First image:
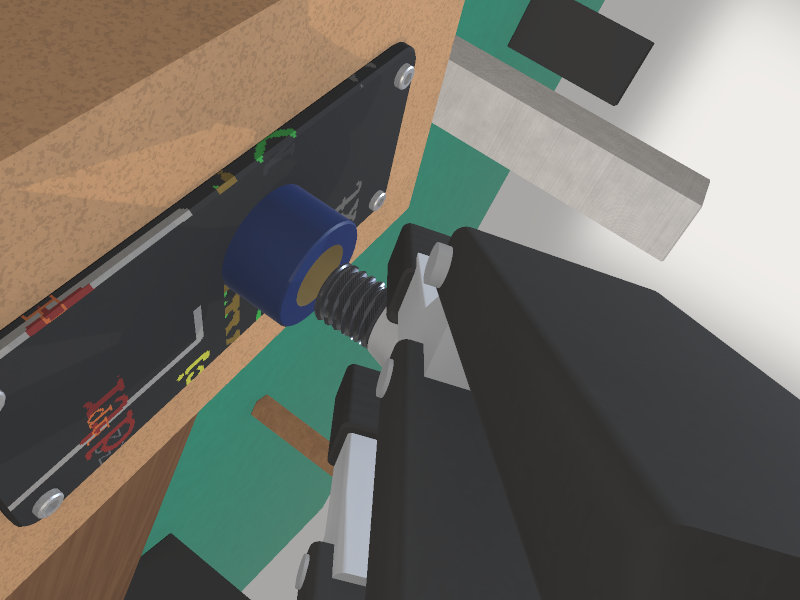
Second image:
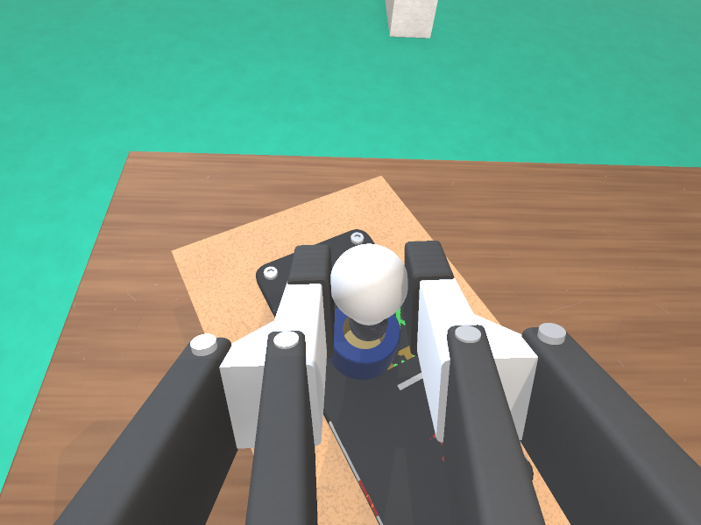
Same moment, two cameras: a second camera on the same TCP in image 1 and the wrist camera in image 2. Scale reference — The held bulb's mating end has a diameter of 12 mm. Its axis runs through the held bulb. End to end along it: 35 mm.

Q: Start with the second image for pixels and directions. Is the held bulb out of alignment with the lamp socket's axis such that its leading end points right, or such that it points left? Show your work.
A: Leading end at [368, 324]
30 mm back along its center line: [369, 272]
If it were straight, that would be at [379, 269]
The difference has a component of 9.0 px left
At about 3.99 px/mm, that's 9.0 / 3.99 = 2.3 mm
Its tail end leans asin(2.3 / 30) = 4° that way, so its leading end points right
=> Right
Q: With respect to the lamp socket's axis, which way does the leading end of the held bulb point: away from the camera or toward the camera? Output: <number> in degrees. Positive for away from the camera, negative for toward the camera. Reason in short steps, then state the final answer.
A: If it were straight, the held bulb would be seen about 28° from end-on
It's seen about 25° from end-on
Its tail end leans 28 - 25 = 3° toward the camera, so its leading end points away from the camera
=> 3
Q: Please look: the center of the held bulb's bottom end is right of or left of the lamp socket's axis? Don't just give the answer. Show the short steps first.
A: Leading end at [368, 324], lamp socket at [364, 329]
Gap along the axis ≈ 3.3 mm
Pushed straight in, it lands at [367, 329]
Its miss has a component of 3.1 px right
Scale that way ≈ 3.22 px/mm
Offset = 3.1 / 3.22 = 1.0 mm
=> Right
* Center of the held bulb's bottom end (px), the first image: [332, 290]
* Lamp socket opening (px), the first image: [320, 275]
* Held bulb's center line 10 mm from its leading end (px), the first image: [378, 317]
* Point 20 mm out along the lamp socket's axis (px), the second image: [370, 296]
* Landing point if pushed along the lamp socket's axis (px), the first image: [318, 280]
